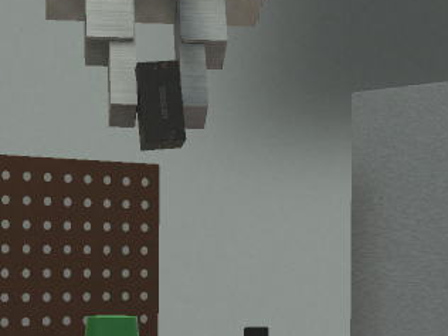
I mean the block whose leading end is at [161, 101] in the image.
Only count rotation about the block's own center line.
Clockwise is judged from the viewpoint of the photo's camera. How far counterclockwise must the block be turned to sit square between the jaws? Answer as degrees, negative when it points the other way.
-5
